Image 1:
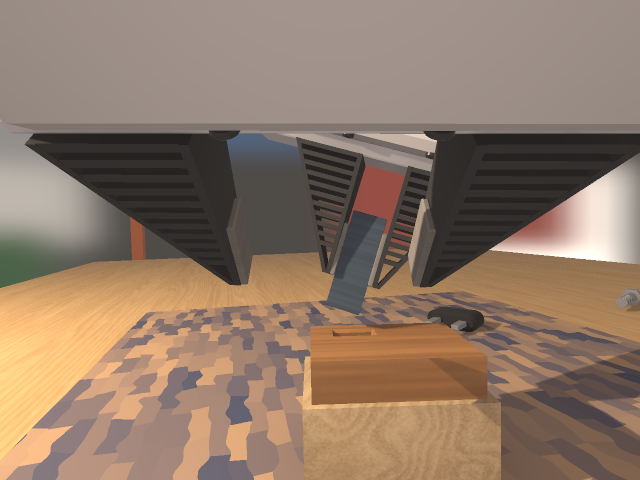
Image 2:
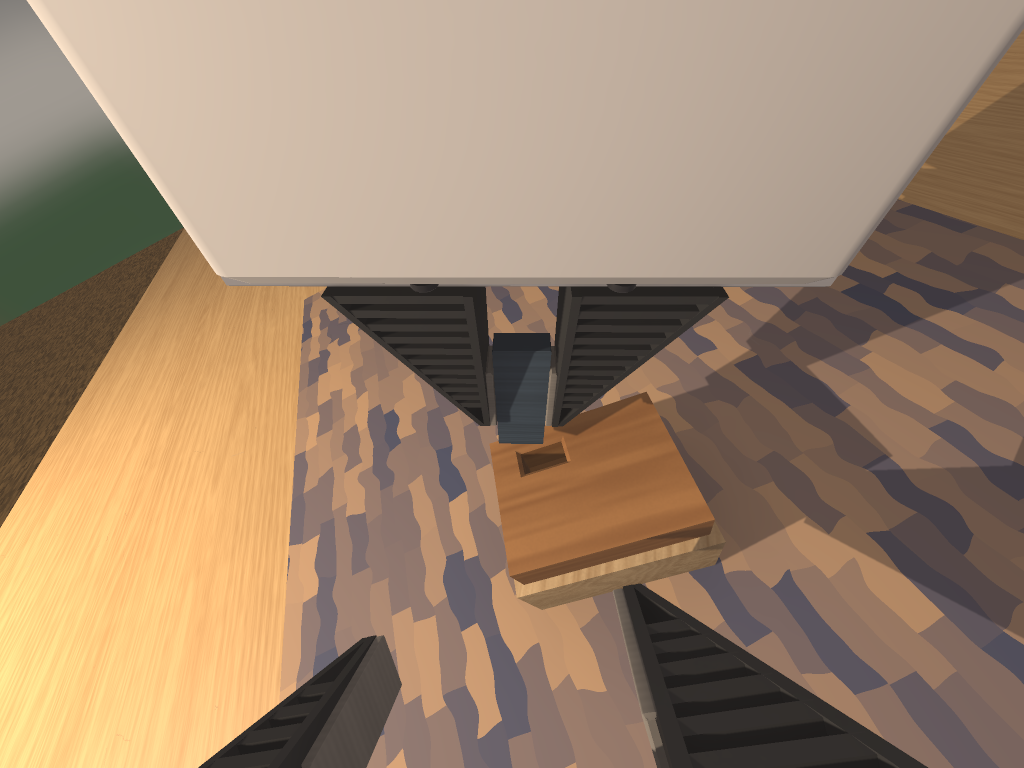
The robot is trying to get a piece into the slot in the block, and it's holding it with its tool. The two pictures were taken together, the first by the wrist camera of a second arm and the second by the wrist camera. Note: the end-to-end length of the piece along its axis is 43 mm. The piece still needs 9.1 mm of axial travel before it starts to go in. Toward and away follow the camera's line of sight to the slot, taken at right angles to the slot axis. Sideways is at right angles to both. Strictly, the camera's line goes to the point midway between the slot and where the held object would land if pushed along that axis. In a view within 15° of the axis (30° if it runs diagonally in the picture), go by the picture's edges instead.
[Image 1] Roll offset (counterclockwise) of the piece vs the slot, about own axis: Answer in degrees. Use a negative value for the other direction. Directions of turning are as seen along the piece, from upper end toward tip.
-10.9
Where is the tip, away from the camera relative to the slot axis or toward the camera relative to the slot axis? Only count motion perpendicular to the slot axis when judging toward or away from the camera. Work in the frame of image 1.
away
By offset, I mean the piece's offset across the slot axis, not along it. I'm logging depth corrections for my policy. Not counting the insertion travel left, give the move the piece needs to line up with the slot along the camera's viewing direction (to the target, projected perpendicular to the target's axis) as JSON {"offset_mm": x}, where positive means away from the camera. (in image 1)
{"offset_mm": -5}
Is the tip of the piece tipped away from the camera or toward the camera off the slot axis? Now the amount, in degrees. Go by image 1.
toward, 2.4°
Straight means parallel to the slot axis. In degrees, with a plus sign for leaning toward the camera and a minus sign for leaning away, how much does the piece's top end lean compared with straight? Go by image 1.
-2.4°
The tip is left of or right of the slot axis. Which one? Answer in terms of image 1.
left
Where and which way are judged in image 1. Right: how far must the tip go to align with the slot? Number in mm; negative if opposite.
5
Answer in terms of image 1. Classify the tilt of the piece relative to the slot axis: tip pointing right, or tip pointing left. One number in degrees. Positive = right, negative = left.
-17.7
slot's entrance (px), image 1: [353, 332]
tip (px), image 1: [342, 308]
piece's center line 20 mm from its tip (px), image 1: [355, 265]
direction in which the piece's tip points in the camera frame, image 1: [-0.28, 0.96, 0.02]
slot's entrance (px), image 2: [542, 456]
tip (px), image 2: [521, 435]
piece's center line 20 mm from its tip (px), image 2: [521, 397]
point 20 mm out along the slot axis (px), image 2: [526, 428]
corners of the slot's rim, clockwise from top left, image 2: [519, 452], [560, 439], [566, 459], [523, 473]
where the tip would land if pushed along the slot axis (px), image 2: [528, 446]
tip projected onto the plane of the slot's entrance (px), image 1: [343, 329]
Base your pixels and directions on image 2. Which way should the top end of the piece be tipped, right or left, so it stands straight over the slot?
It should be tipped left.
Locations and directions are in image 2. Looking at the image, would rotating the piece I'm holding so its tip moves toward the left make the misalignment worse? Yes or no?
Yes
